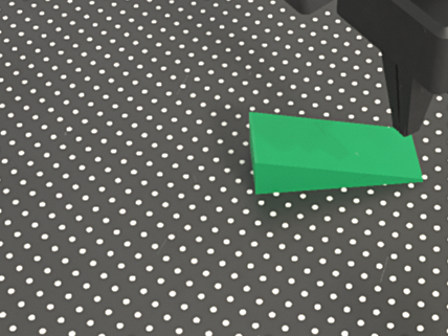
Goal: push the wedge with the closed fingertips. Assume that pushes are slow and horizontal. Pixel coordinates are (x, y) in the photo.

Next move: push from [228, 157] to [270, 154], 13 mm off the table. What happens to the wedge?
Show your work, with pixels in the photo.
In the photo, it goes mostly right.
The center of mass is at [312, 153].
The push's line passes through the center of mass.
Pushing right, through the center of mass, slides it with almost no turn.
Answer: It slides along with almost no turn.
